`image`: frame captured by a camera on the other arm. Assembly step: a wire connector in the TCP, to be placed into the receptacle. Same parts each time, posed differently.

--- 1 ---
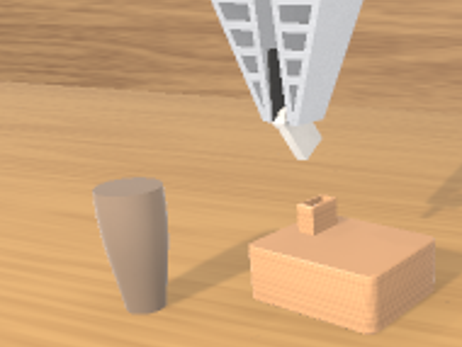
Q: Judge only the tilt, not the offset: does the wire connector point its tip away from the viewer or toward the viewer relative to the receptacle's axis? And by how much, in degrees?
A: 26 degrees away
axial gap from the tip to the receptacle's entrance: 22 mm

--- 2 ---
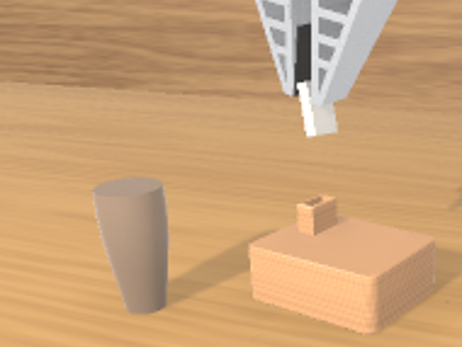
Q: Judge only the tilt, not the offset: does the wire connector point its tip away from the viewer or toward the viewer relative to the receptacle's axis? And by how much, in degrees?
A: 11 degrees toward
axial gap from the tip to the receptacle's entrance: 29 mm

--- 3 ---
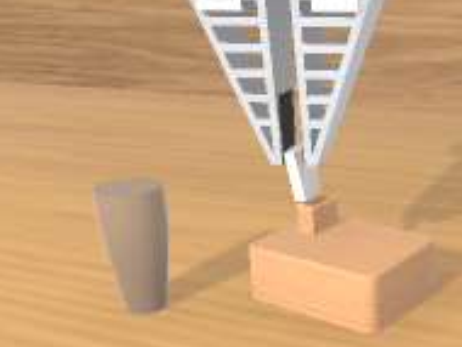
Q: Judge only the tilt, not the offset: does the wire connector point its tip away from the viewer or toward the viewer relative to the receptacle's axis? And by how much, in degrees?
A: 2 degrees away
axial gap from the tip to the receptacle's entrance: 3 mm

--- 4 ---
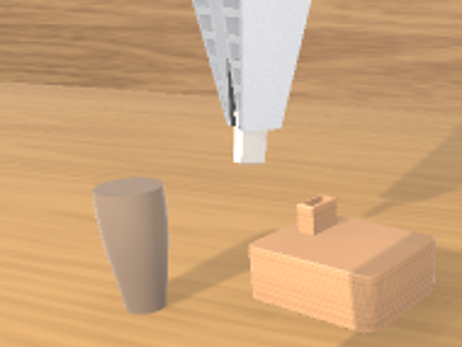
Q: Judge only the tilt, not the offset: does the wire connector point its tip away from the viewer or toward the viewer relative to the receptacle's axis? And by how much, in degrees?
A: 7 degrees toward
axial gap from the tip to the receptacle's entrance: 15 mm

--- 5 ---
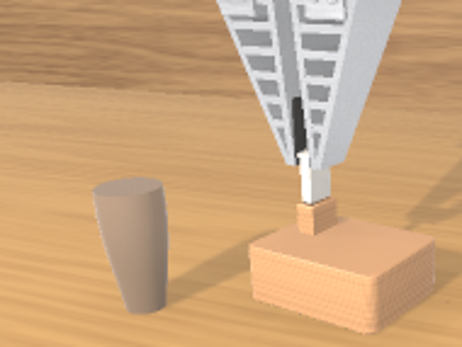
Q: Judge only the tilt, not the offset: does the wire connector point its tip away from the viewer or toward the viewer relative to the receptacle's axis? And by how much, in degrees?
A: 0 degrees
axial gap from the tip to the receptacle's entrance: 1 mm
